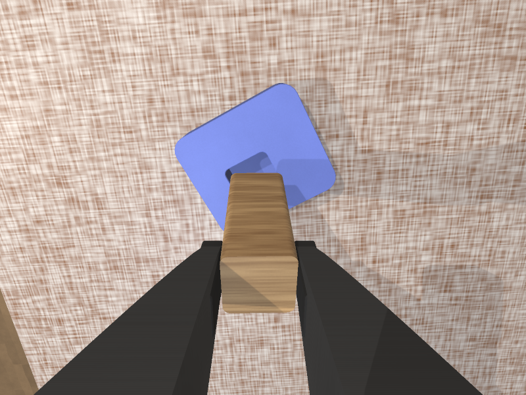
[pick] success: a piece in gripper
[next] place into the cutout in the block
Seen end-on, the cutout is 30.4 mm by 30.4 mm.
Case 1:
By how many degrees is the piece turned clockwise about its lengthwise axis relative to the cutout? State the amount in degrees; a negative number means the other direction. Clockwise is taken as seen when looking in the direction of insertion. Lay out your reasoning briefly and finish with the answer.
Across its tip, its midline runs from (231, 196) to (282, 195)
Matched to the cutout, that would run from (234, 206) to (279, 185)
So it's rolled about 28° clockwise
Final answer: 28
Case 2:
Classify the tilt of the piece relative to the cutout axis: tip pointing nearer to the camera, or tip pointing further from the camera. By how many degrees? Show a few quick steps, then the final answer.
If it were straight, the piece would be seen about 20° from end-on
It's seen about 29° from end-on
Its back end leans 29 - 20 = 9° further from the camera, so its tip points nearer to the camera
Final answer: 9° nearer
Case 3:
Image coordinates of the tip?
(256, 196)
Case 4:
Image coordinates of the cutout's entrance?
(255, 181)
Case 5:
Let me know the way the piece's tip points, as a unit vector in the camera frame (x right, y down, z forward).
[-0.03, -0.48, 0.88]
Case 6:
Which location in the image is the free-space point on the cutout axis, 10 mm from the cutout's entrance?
(254, 185)
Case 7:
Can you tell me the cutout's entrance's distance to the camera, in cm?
22.1 cm
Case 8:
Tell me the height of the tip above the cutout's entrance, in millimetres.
22.8
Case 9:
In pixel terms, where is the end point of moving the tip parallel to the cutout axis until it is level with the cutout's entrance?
(256, 184)
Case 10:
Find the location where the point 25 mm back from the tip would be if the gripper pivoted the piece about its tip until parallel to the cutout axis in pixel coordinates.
(256, 212)
